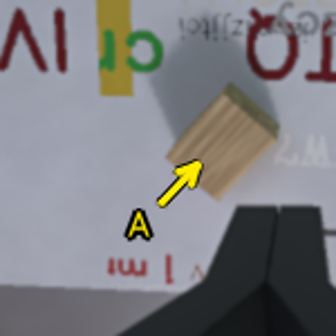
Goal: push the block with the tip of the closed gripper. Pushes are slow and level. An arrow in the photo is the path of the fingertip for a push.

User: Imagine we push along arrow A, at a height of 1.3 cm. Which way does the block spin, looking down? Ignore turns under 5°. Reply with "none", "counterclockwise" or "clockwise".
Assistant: none
